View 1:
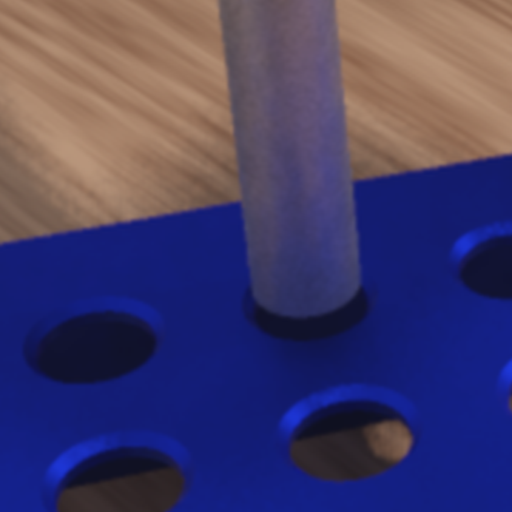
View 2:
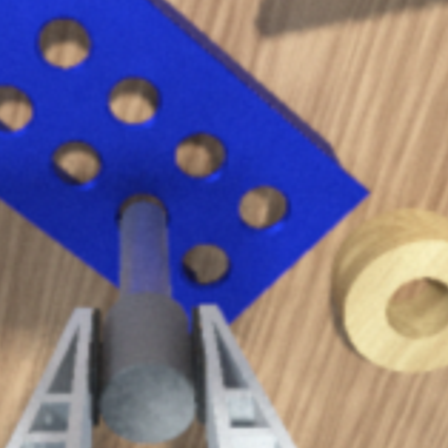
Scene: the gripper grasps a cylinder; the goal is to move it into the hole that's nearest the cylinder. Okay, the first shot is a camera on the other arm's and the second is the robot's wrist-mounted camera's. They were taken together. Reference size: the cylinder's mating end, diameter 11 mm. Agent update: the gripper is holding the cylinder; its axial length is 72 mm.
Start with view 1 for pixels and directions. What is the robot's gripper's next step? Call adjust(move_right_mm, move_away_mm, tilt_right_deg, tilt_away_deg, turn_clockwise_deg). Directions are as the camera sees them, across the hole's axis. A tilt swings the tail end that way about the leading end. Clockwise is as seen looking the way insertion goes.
adjust(0.2, 0.3, 0, 0, 0)
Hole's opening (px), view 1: [310, 298]
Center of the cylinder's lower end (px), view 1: [306, 283]
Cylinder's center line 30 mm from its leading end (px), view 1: [280, 39]
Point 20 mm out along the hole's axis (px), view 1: [293, 141]
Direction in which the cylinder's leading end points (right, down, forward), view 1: [-0.04, 0.84, 0.54]
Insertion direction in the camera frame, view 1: [-0.04, 0.84, 0.54]
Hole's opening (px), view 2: [142, 217]
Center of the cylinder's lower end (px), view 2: [143, 221]
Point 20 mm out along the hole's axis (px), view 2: [143, 256]
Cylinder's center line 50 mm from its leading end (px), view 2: [146, 335]
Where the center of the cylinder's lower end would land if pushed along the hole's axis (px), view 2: [143, 217]
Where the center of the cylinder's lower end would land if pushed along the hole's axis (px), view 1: [308, 300]
